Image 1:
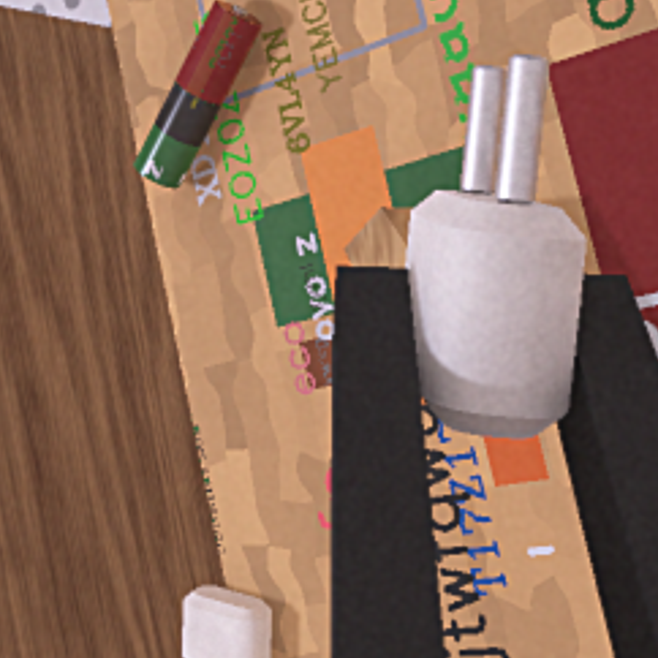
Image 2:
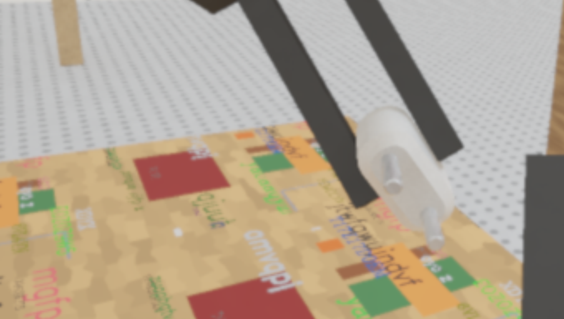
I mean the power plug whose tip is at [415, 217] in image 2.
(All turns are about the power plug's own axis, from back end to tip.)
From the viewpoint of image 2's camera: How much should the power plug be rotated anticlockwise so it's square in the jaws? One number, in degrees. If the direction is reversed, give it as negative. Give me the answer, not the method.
-4
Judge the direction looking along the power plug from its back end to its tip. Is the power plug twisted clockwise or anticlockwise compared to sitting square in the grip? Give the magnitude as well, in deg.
clockwise, 4°
